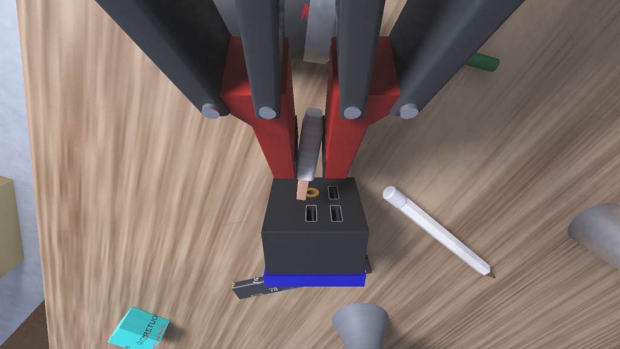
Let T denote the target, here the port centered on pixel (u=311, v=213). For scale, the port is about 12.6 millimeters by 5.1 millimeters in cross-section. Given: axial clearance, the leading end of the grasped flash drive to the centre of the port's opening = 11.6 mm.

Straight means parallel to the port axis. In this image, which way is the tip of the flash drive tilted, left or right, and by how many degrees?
Left, 9 degrees

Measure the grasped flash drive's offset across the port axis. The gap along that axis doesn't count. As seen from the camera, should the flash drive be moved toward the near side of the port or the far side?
near
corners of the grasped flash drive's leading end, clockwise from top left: (297, 185), (306, 186), (305, 200), (296, 199)
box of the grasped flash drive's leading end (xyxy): [296, 185, 306, 200]
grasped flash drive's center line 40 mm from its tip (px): (313, 117)
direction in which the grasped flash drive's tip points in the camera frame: [-0.15, 0.83, 0.53]
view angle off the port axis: 50 degrees
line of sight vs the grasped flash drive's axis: 54 degrees
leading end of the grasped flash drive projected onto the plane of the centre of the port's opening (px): (301, 210)
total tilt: 9 degrees
